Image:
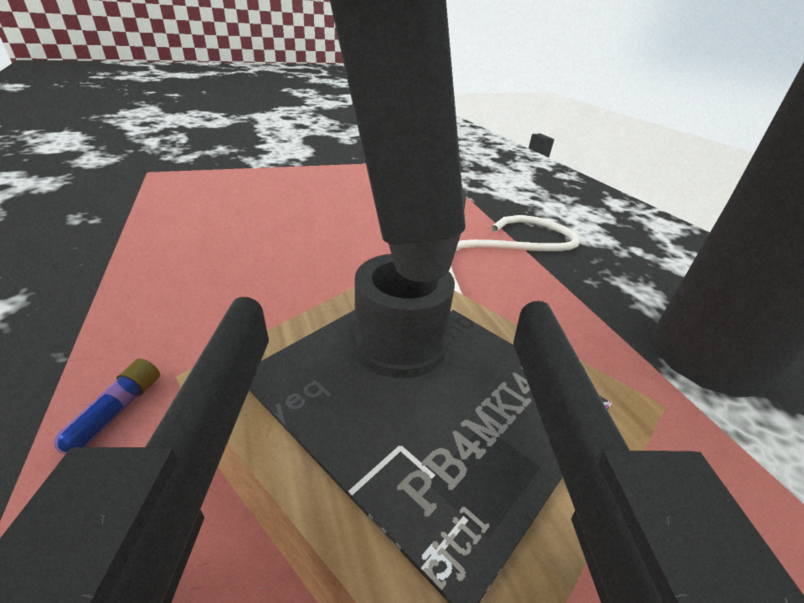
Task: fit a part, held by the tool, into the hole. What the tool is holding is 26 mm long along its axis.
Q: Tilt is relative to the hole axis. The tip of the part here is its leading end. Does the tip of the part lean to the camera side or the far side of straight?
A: It leans to the far side, by 5°.

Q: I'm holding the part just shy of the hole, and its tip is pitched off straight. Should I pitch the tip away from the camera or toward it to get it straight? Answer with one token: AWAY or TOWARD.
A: TOWARD

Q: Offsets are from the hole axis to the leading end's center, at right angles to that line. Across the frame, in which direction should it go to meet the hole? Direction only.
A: left

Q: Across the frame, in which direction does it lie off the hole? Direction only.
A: right

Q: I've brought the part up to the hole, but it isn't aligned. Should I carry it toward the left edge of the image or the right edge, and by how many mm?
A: The left edge, 5.7 mm

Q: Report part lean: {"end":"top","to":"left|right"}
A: {"end":"top","to":"left"}

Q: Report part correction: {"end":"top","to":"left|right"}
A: {"end":"top","to":"right"}

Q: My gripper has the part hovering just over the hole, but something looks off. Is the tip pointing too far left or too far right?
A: Too far right.

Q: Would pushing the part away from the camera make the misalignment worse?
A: No

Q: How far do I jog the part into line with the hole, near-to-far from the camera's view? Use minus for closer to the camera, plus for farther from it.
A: +7.2 mm

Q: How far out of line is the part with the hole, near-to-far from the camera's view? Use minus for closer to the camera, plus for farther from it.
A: -7.2 mm
